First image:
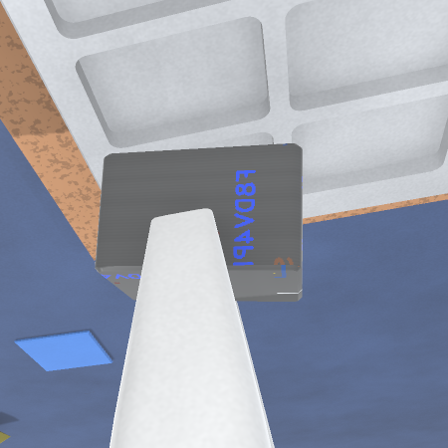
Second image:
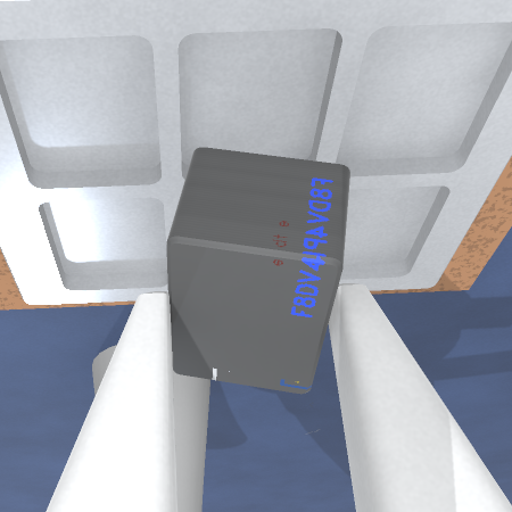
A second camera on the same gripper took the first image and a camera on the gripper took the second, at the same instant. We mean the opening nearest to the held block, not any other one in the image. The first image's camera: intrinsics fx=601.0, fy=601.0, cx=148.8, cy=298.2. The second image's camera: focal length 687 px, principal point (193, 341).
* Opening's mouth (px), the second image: (253, 115)
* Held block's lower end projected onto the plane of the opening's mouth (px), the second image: (251, 132)
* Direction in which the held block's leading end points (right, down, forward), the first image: [0.06, -0.98, 0.20]

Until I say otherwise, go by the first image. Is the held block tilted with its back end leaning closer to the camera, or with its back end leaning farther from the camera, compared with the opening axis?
Farther

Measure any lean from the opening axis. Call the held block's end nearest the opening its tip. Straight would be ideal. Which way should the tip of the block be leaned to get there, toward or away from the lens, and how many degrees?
Away from the lens, 14°

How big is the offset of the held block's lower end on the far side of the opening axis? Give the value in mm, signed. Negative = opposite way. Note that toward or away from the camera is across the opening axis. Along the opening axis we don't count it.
-0.4

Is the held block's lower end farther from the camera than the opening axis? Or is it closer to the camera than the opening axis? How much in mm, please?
Closer, 0.4 mm

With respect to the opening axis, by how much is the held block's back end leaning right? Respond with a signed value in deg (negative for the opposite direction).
-8
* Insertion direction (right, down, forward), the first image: [-0.05, -0.89, 0.46]
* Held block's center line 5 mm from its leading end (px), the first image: (207, 202)
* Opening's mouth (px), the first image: (177, 90)
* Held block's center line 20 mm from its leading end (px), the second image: (246, 322)
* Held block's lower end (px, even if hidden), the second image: (262, 232)
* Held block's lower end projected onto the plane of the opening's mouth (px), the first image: (198, 86)

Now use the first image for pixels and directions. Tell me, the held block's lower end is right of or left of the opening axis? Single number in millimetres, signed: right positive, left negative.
4.2

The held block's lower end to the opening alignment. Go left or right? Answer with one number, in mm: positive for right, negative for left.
-4.2
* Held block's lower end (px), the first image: (208, 176)
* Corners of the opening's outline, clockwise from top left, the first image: (70, 59), (261, 13), (271, 117), (112, 150)
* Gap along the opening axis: 22.9 mm
